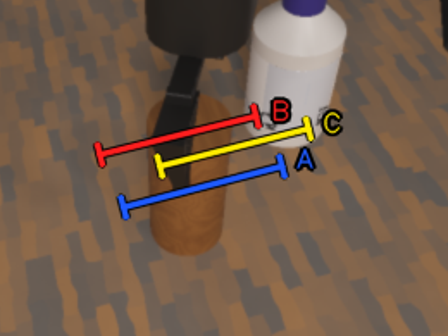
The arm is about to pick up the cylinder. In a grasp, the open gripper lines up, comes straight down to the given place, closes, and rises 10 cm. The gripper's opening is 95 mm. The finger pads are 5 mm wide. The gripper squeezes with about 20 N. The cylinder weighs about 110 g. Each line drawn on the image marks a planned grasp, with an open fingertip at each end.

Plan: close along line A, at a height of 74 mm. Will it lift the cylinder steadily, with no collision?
No.
